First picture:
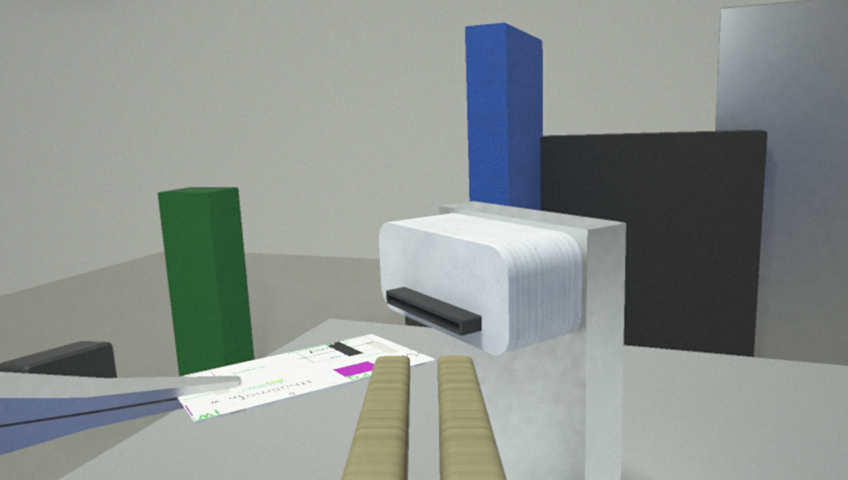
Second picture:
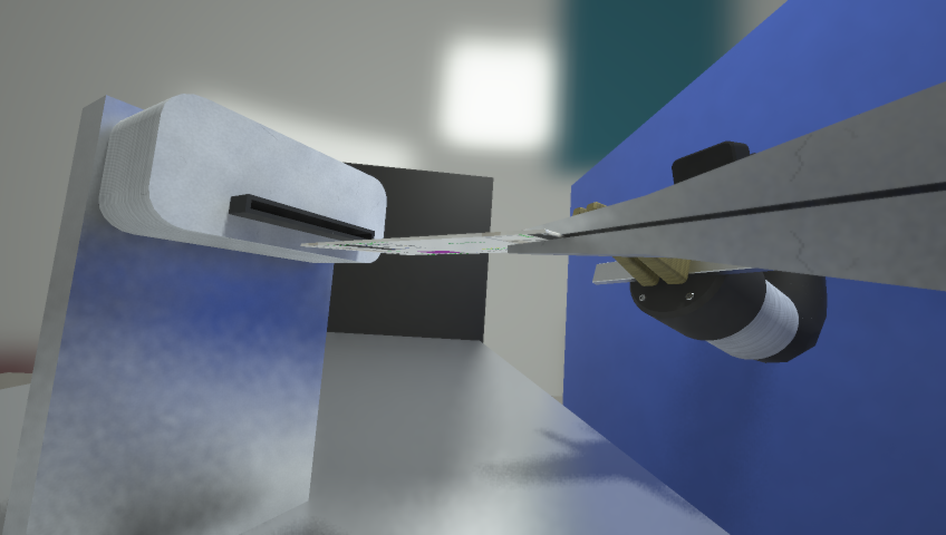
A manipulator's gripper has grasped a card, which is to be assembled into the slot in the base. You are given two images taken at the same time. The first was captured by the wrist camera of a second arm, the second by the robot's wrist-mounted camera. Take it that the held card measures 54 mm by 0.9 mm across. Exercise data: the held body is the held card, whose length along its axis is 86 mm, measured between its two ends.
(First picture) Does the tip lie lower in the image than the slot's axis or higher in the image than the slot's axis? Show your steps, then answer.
Tip at [401, 346], slot at [420, 311]
Gap along the axis ≈ 15.4 mm
Pushed straight in, it lands at [432, 338]
Its miss has a component of 29.2 px down in the image
Scale that way ≈ 2.38 px/mm
Offset = 29.2 / 2.38 = 12.3 mm
So: lower

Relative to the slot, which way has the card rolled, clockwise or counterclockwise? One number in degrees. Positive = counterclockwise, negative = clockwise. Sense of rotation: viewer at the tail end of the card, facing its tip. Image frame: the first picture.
6

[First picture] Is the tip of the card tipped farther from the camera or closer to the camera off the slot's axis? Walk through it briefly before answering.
If it were straight, the card would be seen about 62° from end-on
It's seen about 64° from end-on
Its tail end leans 64 - 62 = 2° farther from the camera, so its tip points closer to the camera
So: closer

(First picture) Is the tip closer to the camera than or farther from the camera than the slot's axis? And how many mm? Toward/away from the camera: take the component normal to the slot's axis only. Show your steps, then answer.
The first picture: tip at [401, 346], slot at [420, 311]
The second picture: tip at [362, 250], slot at [321, 223]
Let g be the gap along the axis, d the offset away from the first picture's camera, and s the offset downward in the first picture
s ≈ 12.3 mm
In the first picture it looks 10.9 mm out along the axis: 0.86 g + 0.51 d - 0.01 s = 10.9
In the second picture it looks 13.9 mm out along the axis: 0.63 g - 0.78 d + 0.06 s = 13.9
Solving: g = 15.4 mm, d = -4.4 mm
So: closer, 4.4 mm
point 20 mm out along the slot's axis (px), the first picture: [379, 320]
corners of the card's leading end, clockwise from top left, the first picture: [373, 334], [433, 358], [433, 360], [373, 336]
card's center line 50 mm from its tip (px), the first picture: [281, 375]
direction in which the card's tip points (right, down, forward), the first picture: [0.86, -0.13, 0.50]
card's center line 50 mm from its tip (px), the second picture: [469, 246]
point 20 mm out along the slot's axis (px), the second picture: [357, 220]
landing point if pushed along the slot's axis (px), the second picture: [336, 250]
